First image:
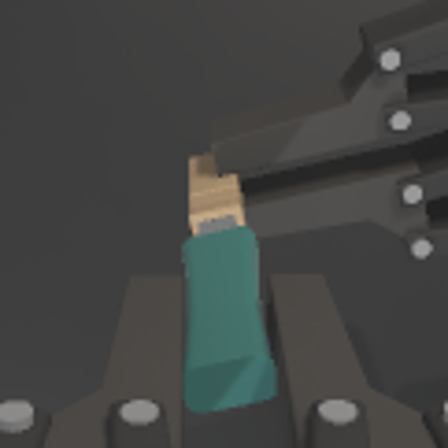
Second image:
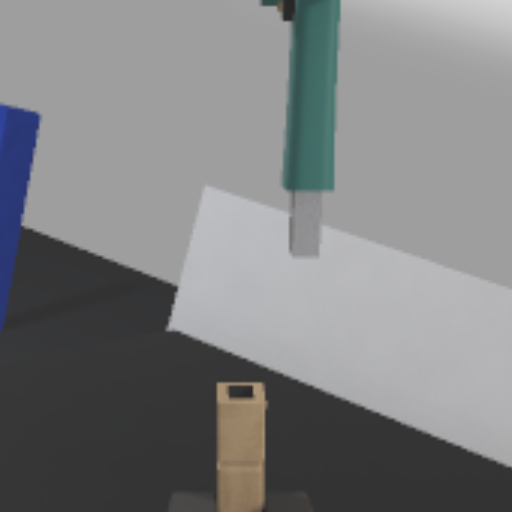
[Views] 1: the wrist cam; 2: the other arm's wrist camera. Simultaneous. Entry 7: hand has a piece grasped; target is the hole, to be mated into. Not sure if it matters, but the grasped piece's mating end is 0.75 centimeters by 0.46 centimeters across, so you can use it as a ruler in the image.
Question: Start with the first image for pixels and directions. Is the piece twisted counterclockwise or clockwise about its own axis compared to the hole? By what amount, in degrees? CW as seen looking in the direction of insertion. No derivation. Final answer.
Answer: 0.0 deg
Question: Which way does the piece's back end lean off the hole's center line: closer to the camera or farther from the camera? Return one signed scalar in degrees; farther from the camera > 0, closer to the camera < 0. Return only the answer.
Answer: -0.1
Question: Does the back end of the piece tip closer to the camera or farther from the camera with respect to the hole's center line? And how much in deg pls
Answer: 0.1 deg closer
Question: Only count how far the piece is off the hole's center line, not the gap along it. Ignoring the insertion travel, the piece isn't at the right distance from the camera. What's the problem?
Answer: It's too close to the camera.
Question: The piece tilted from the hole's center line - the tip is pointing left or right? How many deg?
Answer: 0.0 deg
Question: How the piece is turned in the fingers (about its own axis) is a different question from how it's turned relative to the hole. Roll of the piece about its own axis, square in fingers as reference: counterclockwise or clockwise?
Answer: Counterclockwise
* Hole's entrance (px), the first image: (218, 227)
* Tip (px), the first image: (218, 228)
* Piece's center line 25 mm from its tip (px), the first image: (222, 281)
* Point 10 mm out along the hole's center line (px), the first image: (219, 245)
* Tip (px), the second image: (303, 253)
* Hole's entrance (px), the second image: (240, 392)
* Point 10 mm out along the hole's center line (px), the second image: (241, 340)
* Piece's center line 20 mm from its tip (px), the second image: (309, 129)
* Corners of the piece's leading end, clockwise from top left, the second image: (288, 249), (314, 249), (319, 257), (292, 257)
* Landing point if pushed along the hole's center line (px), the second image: (296, 395)
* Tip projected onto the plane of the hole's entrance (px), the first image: (215, 184)
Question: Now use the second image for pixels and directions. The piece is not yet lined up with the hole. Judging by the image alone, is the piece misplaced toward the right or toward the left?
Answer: Toward the right
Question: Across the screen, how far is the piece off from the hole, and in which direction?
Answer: 11 mm to the right
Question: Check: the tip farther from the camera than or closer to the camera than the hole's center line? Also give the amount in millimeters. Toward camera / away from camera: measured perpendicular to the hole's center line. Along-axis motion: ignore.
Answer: 1 mm closer
